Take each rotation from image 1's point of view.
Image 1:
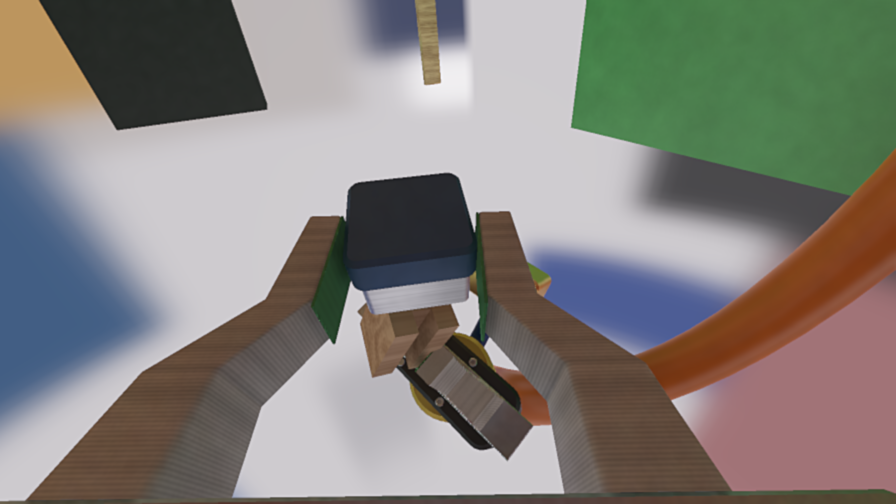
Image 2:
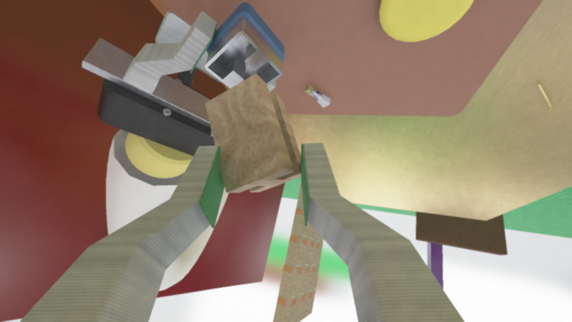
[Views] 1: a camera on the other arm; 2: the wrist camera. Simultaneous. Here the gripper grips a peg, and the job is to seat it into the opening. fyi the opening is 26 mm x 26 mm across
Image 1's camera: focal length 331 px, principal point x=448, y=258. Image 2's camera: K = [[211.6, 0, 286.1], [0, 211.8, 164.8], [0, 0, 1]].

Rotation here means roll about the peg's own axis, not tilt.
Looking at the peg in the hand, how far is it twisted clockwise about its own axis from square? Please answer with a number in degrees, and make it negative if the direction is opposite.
22
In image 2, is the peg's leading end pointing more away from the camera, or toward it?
away
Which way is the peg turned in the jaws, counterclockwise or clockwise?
clockwise
